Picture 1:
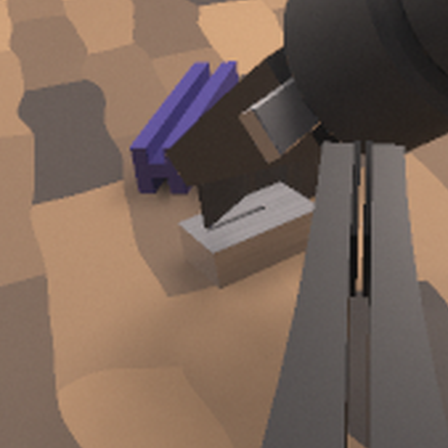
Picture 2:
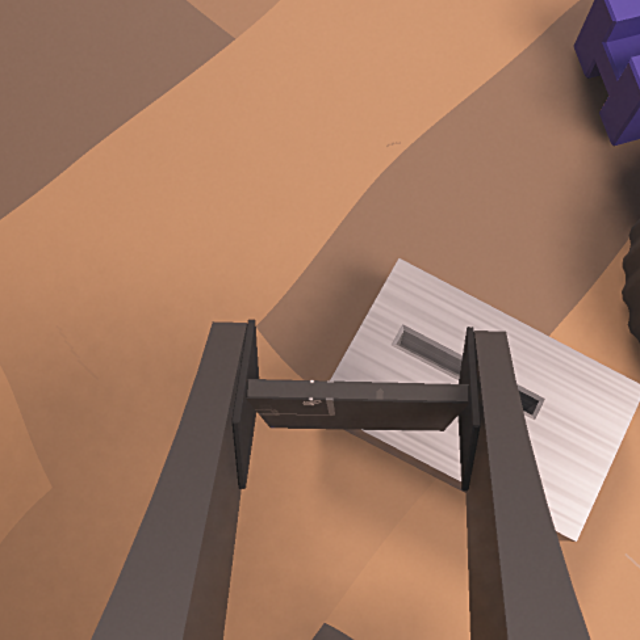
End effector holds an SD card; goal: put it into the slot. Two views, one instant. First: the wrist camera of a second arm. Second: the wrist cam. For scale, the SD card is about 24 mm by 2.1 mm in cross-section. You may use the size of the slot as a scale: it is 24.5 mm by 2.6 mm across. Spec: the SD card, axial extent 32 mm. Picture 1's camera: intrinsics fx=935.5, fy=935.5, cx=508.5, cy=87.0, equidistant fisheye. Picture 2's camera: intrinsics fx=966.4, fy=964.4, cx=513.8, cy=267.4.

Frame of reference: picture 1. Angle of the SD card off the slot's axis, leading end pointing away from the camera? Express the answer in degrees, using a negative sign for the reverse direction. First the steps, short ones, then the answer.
If it were straight, the SD card would be seen about 61° from end-on
It's seen about 61° from end-on
Its tail end leans 61 - 61 = 0°
So: 0

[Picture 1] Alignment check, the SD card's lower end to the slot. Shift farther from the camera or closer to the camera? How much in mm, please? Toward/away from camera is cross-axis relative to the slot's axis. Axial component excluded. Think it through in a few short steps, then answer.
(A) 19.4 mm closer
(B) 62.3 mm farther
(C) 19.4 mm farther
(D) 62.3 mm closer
Leading end at (226, 211), slot at (236, 217)
Gap along the axis ≈ 13.9 mm
Pushed straight in, it lands at (232, 245)
Its miss has a component of 27.7 px closer to the camera
Scale that way ≈ 1.43 px/mm
Offset = 27.7 / 1.43 = 19.4 mm
So: C

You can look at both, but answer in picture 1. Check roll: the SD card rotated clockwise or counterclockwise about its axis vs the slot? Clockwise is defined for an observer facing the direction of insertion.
Counterclockwise
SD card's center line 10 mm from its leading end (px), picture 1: (222, 185)
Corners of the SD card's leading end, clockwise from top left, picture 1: (204, 227), (243, 194), (248, 195), (209, 229)
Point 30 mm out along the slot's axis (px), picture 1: (224, 143)
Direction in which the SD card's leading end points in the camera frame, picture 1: [0.01, 0.92, 0.39]
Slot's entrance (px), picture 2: (468, 372)
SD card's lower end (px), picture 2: (358, 422)
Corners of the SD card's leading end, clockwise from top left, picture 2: (271, 413), (444, 416), (443, 431), (270, 428)
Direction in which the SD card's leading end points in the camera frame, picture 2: [-0.16, 0.26, 0.95]
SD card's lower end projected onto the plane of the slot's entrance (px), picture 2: (358, 431)

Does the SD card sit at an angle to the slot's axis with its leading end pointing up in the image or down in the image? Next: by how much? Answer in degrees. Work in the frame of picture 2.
0 deg
